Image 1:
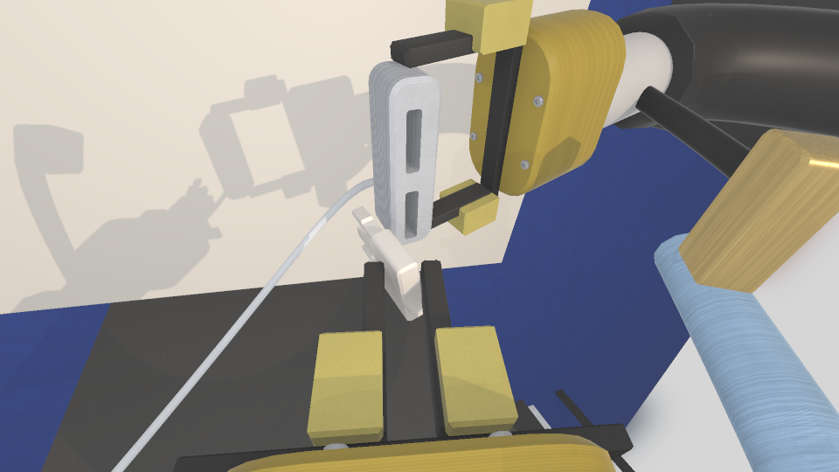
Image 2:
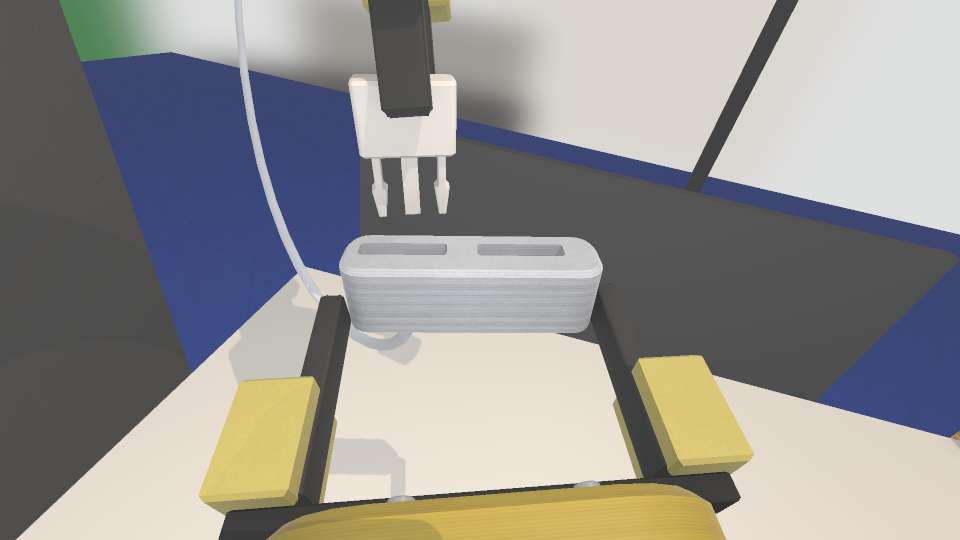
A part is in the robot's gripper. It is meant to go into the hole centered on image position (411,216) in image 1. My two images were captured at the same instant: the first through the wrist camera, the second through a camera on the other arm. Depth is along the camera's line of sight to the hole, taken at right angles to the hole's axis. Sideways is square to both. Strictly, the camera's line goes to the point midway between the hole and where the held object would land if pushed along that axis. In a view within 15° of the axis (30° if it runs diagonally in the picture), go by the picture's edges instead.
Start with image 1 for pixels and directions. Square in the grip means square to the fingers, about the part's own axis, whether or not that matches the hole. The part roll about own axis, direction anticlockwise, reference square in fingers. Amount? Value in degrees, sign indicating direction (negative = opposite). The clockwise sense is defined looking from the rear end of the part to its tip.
10
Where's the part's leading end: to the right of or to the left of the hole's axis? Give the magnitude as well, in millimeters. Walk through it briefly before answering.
Tip at [362, 228], hole at [411, 216]
Gap along the axis ≈ 0.5 mm
Pushed straight in, it lands at [362, 227]
Its miss has a component of 47.3 px to the left
Scale that way ≈ 2.22 px/mm
Offset = 47.3 / 2.22 = 21.3 mm
Answer: 21.3 mm left
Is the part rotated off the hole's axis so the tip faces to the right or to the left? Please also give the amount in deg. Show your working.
Tip at [362, 228]
30 mm back along its center line: [394, 270]
If it were straight, that would be at [388, 274]
The difference has a component of 7.3 px to the right
At about 2.64 px/mm, that's 7.3 / 2.64 = 2.8 mm
Its rear end leans asin(2.8 / 30) = 5° that way, so its tip points to the left
Answer: 5 deg left
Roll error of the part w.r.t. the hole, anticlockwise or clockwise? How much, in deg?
8 deg anticlockwise
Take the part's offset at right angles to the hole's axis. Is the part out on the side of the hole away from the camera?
No
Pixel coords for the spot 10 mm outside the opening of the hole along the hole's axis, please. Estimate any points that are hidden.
[420, 228]
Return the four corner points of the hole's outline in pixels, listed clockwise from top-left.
[405, 193], [418, 190], [416, 236], [404, 239]
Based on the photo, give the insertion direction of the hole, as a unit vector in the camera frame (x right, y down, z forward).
[-0.43, -0.59, 0.68]
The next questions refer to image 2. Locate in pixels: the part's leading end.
[412, 210]
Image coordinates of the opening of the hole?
[403, 248]
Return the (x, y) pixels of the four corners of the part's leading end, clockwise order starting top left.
[379, 208], [444, 205], [446, 213], [379, 216]
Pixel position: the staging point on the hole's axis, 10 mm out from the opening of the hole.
[400, 220]
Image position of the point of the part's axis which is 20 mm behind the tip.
[409, 158]
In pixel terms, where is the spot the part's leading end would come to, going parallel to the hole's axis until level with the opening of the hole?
[413, 212]
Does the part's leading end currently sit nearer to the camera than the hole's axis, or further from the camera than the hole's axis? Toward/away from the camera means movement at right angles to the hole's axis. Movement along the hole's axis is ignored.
Further
